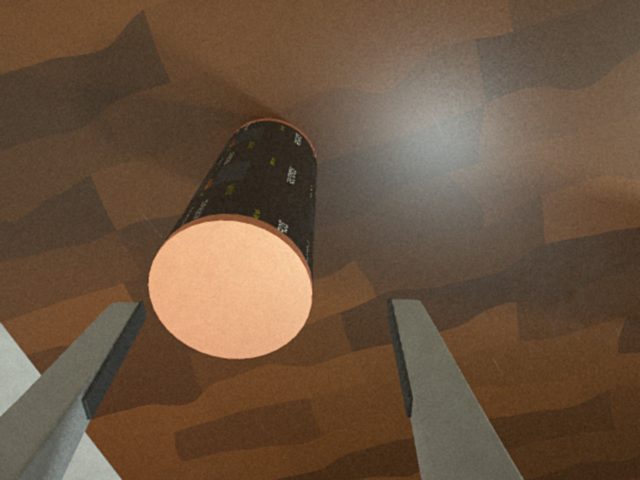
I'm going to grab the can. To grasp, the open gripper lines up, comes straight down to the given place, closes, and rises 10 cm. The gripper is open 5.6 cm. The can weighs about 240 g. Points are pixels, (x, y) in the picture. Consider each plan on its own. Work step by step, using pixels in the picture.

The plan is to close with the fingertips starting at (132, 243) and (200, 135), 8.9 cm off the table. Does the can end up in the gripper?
Way in: clear.
Between the pads: nothing. They close 0.7 cm to the side of it.
Answer: No.

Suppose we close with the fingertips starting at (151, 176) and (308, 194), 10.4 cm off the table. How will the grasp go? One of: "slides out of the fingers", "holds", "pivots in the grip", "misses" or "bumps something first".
Way in: clear.
The fingers overlap it by 3.0 cm from their tips.
They meet a corner or a slope.
That's too steep for friction to hold.
Answer: slides out of the fingers
